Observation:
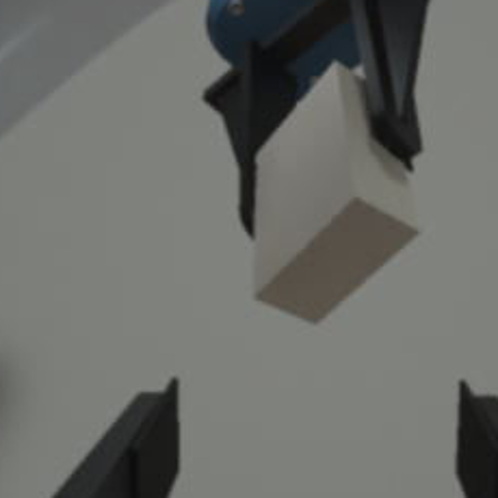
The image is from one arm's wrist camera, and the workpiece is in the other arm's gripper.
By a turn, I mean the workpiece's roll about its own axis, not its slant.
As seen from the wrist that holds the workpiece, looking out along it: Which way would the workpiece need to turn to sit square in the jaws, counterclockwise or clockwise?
counterclockwise
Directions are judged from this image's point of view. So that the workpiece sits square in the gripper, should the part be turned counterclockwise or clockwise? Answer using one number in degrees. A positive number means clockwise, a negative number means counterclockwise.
+11
